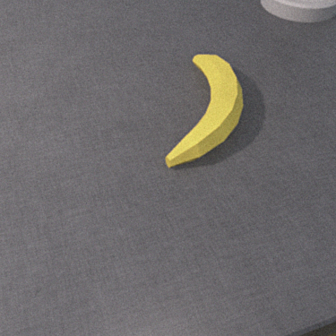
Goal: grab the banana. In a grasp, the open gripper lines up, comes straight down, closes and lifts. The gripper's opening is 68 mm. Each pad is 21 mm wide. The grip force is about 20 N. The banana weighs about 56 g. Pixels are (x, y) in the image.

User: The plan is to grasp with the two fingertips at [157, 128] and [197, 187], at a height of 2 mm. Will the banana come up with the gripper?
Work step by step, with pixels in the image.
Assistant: Way in: clear.
The fingers overlap it by 16 mm from their tips.
Width at the pads: 20 mm
Once gripped, the pads press on it about 5° from head-on.
Weight: about 56 g
Center of mass: [216, 102], 66 mm horizontally from the middle of where it's gripped
The pads can hold that.
Answer: Yes
